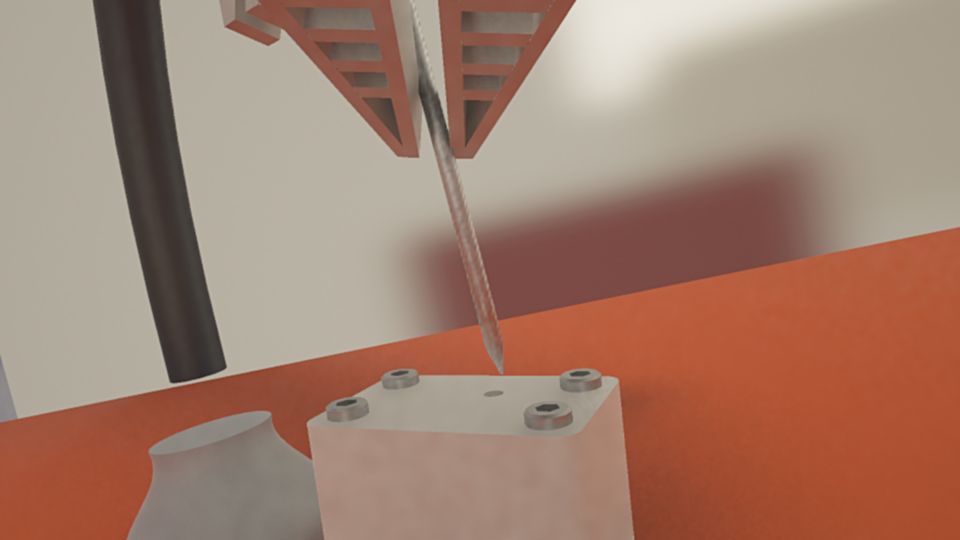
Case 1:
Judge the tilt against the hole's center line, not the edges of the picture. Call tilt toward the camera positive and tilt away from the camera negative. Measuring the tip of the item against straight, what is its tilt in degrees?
+3°
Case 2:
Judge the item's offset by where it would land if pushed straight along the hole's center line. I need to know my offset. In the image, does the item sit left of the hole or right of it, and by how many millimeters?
Right of it, 1.8 mm
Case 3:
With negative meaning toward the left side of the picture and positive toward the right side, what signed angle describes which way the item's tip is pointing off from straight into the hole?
+8°
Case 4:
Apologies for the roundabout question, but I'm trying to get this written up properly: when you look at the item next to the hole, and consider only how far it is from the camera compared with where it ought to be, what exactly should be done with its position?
Move it farther from the camera
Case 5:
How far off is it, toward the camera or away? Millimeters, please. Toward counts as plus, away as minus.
+1.8 mm
